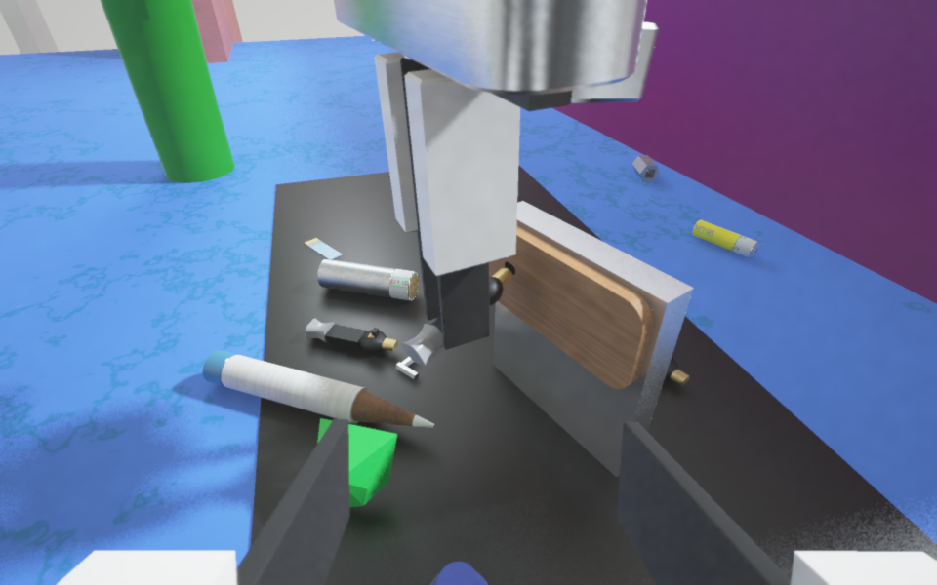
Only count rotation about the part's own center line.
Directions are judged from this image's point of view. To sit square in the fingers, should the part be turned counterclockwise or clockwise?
Clockwise
